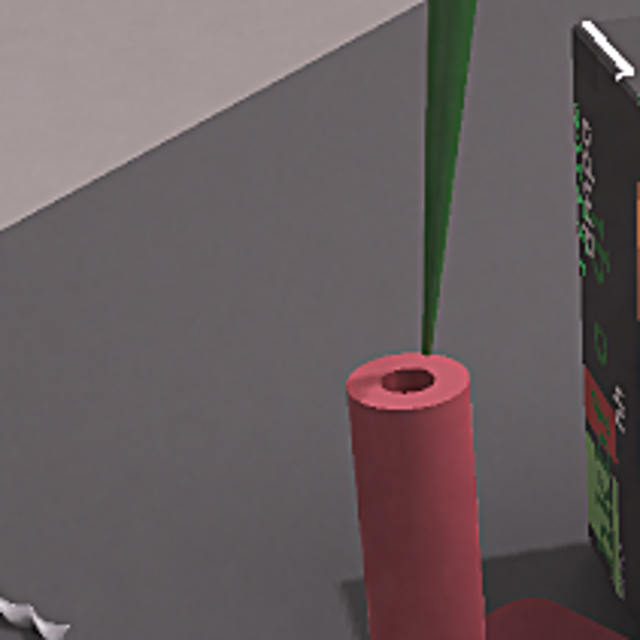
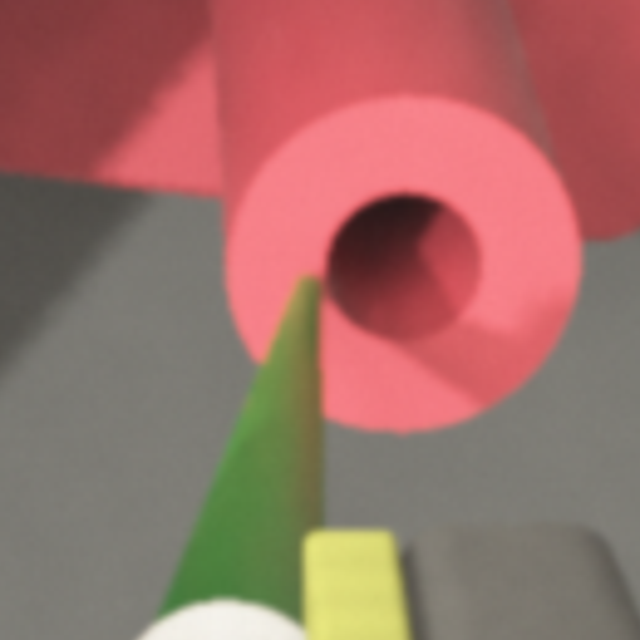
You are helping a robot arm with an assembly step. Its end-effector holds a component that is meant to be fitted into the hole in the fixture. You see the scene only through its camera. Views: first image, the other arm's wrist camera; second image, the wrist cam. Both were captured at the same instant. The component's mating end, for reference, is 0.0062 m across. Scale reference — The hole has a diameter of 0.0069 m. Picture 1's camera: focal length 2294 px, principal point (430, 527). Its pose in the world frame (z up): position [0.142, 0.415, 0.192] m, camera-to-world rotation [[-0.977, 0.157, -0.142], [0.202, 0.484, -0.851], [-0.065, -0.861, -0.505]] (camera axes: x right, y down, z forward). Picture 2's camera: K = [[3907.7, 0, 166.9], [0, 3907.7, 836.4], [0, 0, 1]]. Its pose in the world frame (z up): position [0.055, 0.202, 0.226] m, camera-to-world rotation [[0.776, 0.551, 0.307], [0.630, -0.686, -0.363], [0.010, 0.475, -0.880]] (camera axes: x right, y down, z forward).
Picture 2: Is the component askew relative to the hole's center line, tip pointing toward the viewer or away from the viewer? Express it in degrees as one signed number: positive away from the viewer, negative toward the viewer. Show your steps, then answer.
Tip at (307, 287)
30 mm back along its center line: (266, 505)
If it were straight, that would be at (342, 577)
The difference has a component of 80.3 px toward the viewer
At about 25.24 px/mm, that's 80.3 / 25.24 = 3.2 mm
Its tail end leans asin(3.2 / 30) = 6° that way, so its tip points away from the viewer
Answer: 6
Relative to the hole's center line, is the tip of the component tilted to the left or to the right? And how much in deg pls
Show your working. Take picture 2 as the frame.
Tip at (307, 287)
30 mm back along its center line: (266, 505)
If it were straight, that would be at (342, 577)
The difference has a component of 63.5 px to the left
At about 27.62 px/mm, that's 63.5 / 27.62 = 2.3 mm
Its tail end leans asin(2.3 / 30) = 4° that way, so its tip points to the right
Answer: right, 4°
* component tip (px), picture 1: (426, 353)
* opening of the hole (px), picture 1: (407, 380)
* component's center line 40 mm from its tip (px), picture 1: (449, 42)
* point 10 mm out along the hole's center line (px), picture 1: (401, 307)
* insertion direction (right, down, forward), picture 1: [0.06, 0.86, 0.51]
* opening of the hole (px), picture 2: (403, 266)
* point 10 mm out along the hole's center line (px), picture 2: (418, 350)
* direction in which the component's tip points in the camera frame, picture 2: [0.08, -0.39, 0.92]
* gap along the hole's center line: 1.8 mm
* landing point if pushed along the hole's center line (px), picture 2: (306, 272)
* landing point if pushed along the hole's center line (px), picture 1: (427, 367)
